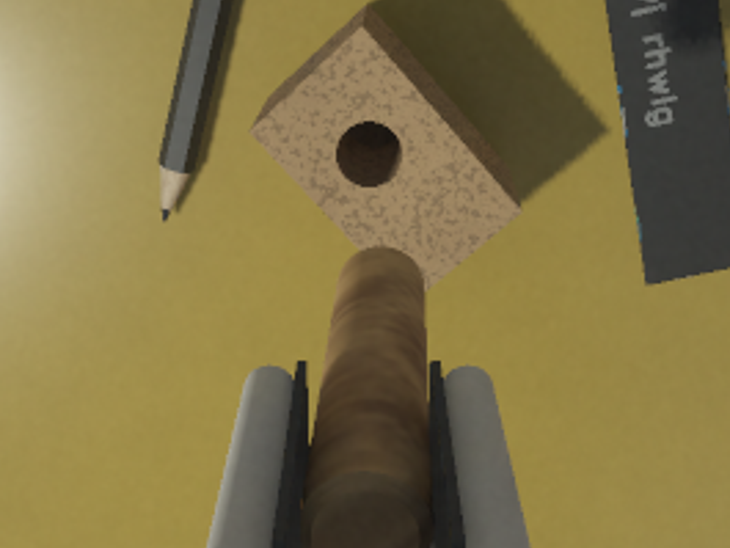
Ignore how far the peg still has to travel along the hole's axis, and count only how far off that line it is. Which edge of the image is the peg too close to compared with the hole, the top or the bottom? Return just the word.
bottom
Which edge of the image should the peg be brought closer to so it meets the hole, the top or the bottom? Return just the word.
top
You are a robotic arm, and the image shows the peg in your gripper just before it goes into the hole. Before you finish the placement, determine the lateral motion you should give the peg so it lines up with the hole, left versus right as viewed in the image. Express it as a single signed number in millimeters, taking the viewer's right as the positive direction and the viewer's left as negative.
-4 mm
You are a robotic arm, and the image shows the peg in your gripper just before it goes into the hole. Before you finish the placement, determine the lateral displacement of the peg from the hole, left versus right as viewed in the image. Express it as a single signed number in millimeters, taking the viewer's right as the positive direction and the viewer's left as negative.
+4 mm
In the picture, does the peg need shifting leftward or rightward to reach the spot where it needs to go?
It needs shifting leftward.
